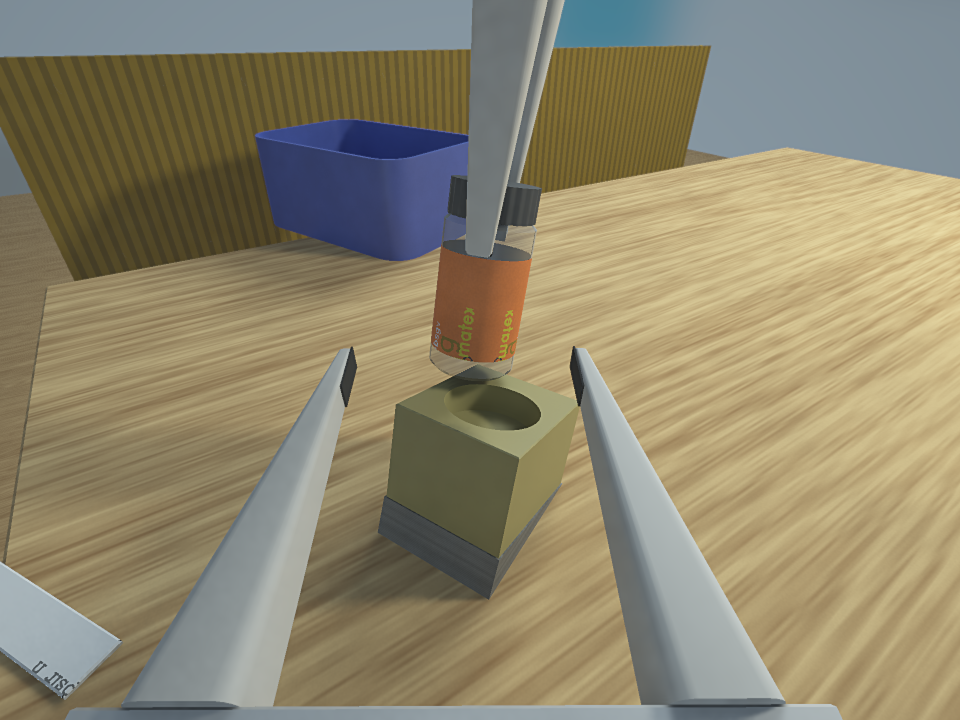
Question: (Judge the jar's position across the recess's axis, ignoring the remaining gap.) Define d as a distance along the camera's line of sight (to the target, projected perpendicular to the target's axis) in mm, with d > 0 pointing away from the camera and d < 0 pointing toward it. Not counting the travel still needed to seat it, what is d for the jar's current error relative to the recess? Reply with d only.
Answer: 24

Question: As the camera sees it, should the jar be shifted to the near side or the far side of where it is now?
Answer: the near side

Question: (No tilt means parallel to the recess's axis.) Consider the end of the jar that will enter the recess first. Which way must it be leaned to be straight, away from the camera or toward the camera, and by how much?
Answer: Toward the camera, 2°

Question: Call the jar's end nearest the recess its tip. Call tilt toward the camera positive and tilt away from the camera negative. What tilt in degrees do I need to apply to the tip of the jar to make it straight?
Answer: +2°

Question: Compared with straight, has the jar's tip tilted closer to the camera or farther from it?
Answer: Farther from the camera.

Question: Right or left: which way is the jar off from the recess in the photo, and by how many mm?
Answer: Left, 11 mm

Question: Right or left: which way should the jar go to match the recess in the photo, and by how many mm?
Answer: Right, 11 mm

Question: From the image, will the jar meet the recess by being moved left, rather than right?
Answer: No
